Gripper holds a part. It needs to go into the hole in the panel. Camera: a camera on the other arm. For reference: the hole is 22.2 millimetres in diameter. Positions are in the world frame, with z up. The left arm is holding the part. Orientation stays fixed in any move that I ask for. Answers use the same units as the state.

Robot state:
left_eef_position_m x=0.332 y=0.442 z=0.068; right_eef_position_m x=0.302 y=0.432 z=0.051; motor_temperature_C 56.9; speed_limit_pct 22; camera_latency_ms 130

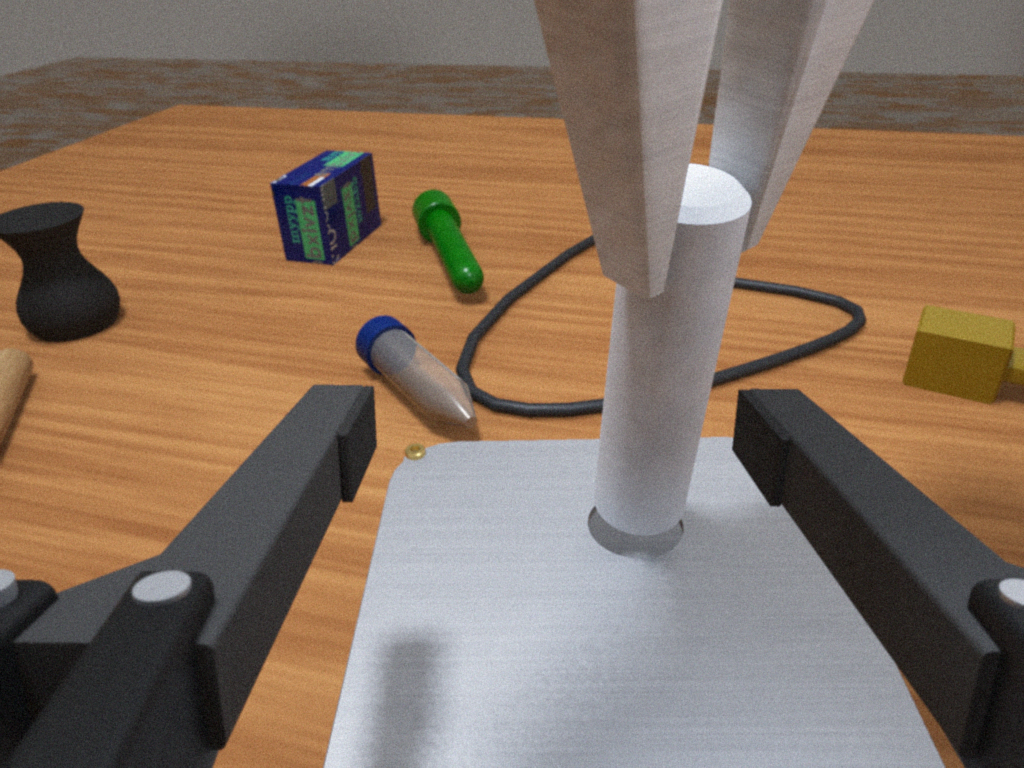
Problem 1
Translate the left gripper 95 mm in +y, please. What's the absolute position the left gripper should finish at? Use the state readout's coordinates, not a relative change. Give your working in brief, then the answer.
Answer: Now at x=0.332 y=0.442 z=0.068
Move by x=0.000 y=0.095 z=0.000
x: 0.332 + 0.000 = 0.332
y: 0.442 + 0.095 = 0.537
z: 0.068 + 0.000 = 0.068
Answer: x=0.332 y=0.537 z=0.068
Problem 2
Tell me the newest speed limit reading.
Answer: 22%
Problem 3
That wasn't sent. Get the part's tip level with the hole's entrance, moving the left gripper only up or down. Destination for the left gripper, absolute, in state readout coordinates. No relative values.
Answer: x=0.332 y=0.442 z=0.063
